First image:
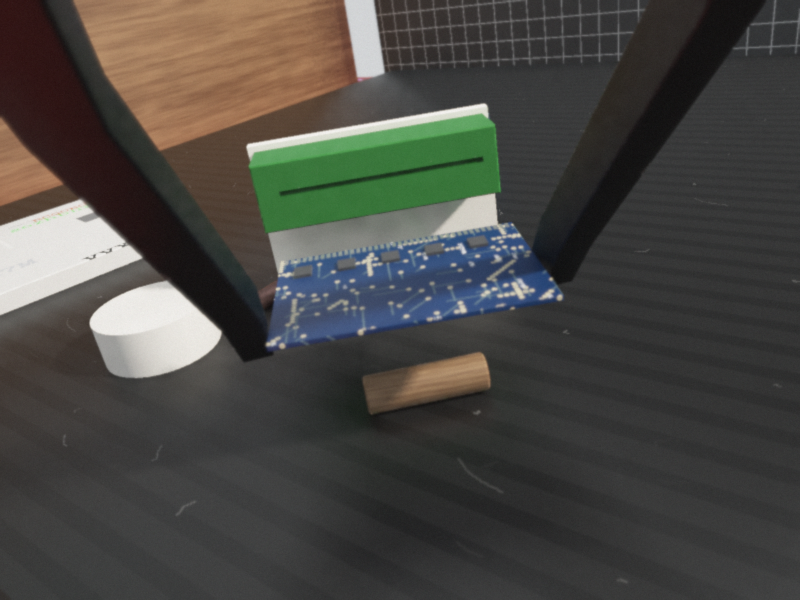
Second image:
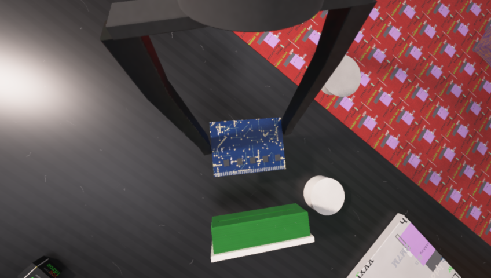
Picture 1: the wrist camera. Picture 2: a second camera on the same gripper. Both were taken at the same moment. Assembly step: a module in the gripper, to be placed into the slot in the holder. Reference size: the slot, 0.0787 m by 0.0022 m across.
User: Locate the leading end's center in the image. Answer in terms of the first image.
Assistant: (396, 243)
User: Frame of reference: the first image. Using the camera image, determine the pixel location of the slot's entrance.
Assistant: (381, 176)
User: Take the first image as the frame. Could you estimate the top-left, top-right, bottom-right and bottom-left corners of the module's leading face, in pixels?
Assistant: (286, 260), (506, 222), (506, 227), (287, 264)
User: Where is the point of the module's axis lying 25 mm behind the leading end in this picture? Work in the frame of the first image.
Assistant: (404, 273)
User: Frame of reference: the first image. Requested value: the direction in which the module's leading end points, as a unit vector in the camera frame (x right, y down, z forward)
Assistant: [-0.09, -0.43, 0.90]
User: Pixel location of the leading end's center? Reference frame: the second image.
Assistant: (250, 172)
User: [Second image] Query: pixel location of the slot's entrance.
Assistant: (257, 214)
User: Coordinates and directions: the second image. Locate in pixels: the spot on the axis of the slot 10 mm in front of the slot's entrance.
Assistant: (256, 204)
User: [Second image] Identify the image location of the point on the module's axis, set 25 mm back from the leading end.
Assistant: (248, 149)
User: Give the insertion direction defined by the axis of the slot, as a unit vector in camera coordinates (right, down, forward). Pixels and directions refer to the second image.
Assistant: [0.10, 0.99, -0.02]
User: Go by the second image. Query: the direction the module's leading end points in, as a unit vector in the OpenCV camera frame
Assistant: [0.09, 1.00, -0.02]
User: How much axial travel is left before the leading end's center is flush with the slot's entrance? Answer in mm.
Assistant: 40.4 mm
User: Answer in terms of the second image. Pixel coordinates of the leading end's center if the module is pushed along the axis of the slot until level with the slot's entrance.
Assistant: (254, 210)
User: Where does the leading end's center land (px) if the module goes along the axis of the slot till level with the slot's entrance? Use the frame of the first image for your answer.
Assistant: (386, 206)
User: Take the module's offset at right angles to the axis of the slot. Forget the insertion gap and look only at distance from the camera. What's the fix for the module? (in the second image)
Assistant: Move it toward the camera.
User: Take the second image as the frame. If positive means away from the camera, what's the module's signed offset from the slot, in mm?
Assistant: +11.8 mm
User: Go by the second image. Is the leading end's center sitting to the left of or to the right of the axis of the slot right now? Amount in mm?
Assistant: left, 1.9 mm
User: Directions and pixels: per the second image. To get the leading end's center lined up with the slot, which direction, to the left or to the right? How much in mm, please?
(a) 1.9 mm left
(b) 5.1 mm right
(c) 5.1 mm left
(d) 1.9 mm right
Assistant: d
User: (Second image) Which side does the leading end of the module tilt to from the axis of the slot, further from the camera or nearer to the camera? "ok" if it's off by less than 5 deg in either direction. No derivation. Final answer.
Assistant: ok
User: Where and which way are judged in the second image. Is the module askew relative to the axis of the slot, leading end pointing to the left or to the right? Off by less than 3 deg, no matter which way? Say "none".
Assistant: none
